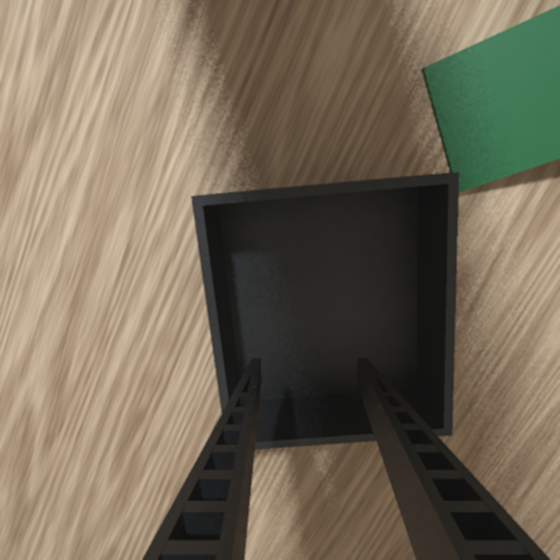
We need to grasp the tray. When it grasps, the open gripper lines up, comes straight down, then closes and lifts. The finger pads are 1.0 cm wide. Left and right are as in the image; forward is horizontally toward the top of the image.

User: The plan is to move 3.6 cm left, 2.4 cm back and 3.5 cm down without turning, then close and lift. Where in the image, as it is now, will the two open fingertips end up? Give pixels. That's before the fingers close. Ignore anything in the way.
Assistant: (191, 380) and (266, 380)

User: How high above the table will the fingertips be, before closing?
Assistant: 2.1 cm

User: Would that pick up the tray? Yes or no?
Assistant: Yes

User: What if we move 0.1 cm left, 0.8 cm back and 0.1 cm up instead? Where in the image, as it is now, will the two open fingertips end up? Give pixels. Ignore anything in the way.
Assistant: (259, 389) and (354, 388)

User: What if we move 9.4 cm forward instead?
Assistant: (257, 106) and (371, 105)
